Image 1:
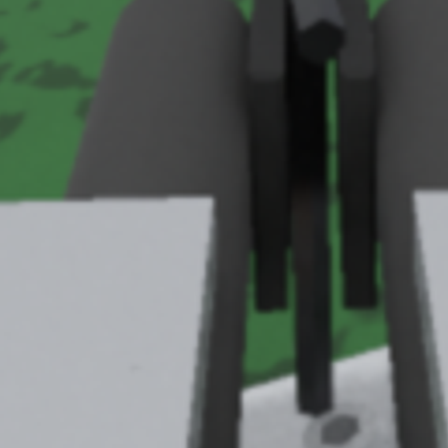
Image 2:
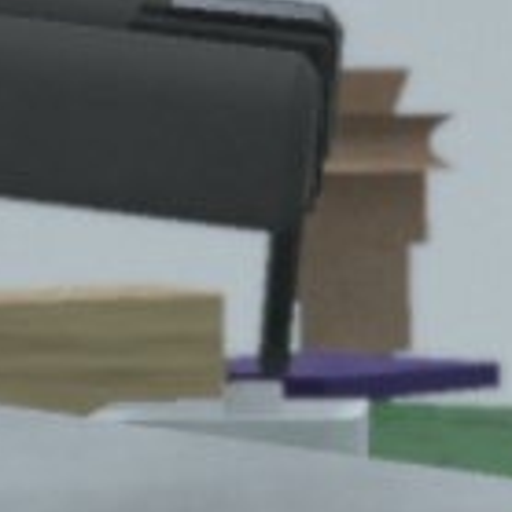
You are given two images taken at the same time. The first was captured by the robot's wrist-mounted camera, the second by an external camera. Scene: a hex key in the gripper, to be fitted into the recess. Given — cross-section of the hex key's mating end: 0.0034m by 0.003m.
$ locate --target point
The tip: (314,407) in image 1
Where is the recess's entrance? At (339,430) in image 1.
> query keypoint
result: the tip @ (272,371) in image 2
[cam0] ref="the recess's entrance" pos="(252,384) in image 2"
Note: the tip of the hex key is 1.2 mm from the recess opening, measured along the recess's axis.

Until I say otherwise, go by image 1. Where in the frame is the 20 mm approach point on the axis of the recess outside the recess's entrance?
(261,237)
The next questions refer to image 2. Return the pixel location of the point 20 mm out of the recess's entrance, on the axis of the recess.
(248,190)
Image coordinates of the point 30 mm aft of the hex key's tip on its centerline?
(297,92)
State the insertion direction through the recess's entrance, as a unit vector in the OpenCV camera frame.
[0.02, 0.98, 0.21]
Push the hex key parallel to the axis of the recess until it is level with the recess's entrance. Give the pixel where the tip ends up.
(273,383)
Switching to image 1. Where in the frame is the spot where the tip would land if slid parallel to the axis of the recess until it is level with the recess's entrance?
(318,418)
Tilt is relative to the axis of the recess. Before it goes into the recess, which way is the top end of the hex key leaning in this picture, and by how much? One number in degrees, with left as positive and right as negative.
-18°
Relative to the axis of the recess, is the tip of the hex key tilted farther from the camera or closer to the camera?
Closer
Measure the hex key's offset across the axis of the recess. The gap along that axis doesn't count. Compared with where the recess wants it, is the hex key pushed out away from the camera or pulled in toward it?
Pushed out
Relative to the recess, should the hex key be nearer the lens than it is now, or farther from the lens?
Nearer
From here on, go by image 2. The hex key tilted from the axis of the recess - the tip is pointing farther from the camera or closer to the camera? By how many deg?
Farther, 18 degrees
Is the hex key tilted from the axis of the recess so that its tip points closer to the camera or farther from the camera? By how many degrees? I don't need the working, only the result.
Farther, 18 degrees
